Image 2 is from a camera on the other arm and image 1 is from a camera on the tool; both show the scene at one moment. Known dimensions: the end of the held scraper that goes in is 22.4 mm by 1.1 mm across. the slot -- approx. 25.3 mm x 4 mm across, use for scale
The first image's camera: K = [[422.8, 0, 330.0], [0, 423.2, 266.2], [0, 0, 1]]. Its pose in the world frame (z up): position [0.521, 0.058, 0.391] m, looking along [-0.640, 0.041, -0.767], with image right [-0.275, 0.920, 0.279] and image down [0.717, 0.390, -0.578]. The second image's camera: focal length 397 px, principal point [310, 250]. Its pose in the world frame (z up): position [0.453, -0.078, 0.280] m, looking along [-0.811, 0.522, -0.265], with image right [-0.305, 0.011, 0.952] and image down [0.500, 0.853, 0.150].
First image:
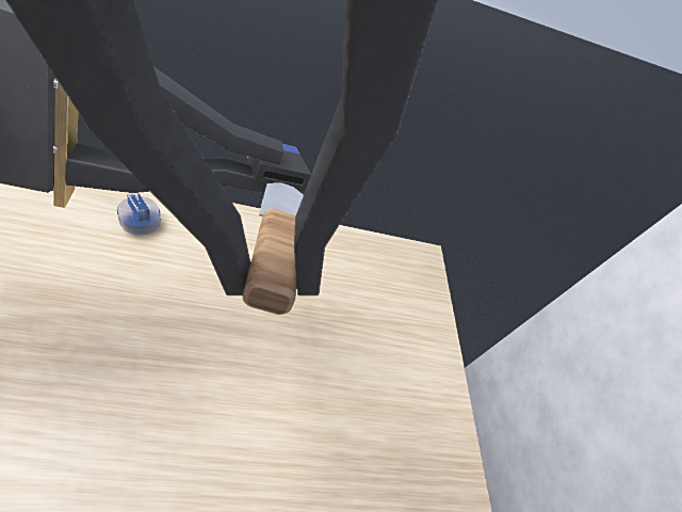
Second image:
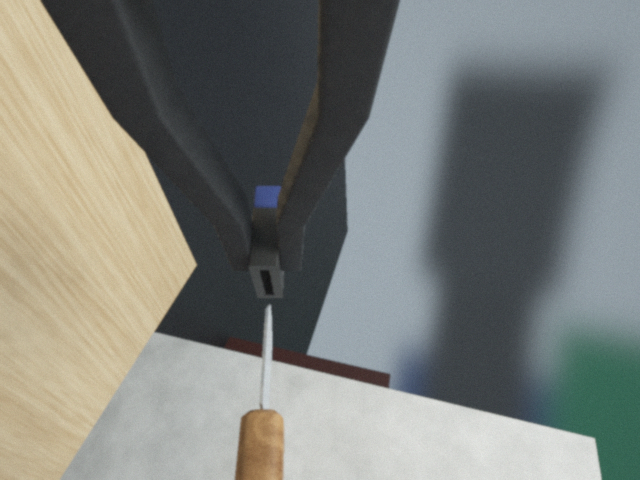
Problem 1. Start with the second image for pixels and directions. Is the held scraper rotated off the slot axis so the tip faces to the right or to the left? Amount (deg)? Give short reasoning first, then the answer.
Tip at [270, 310]
50 mm back along its center line: [262, 436]
If it were straight, that would be at [262, 447]
The difference has a component of 1.3 px to the left
At about 3.05 px/mm, that's 1.3 / 3.05 = 0.4 mm
Its rear end leans asin(0.4 / 50) = 0° that way
=> 0°

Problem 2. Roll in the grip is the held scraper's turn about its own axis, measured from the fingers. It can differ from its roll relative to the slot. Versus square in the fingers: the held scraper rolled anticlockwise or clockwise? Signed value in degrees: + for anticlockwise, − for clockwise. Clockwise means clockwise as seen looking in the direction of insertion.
-21

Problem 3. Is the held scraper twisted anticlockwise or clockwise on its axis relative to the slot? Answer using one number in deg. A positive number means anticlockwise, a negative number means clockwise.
-1

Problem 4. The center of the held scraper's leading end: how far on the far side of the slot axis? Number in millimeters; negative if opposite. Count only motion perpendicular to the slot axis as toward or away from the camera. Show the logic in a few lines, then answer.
The second image: tip at [270, 310], slot at [267, 283]
The first image: tip at [287, 185], slot at [284, 178]
Let g be the gap along the axis, d the offset away from the second image's camera, and s the offset to the right in the second image
s ≈ 1.8 mm
In the second image it looks 10.7 mm out along the axis: 0.91 g + 0.41 d = 10.7
In the first image it looks -0.1 mm across the axis (right is positive): 0.7 d + 0.72 s = -0.1
Solving: g = 12.7 mm, d = -2.0 mm
=> -2.0

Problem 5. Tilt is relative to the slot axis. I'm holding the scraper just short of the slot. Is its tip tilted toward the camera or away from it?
Away from the camera.

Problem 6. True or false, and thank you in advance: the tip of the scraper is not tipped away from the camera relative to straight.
False
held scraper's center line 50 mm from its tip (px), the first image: [280, 227]
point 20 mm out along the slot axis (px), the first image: [292, 195]
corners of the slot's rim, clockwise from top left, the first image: [265, 171], [304, 179], [302, 185], [263, 177]
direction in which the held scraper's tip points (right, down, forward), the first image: [-0.02, -0.56, 0.83]
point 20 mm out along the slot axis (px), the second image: [264, 329]
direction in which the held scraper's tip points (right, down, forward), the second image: [-0.03, -0.68, 0.73]
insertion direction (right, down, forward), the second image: [0.00, -0.87, 0.49]
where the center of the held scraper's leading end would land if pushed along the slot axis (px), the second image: [271, 281]
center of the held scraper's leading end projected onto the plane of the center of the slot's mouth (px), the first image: [282, 174]
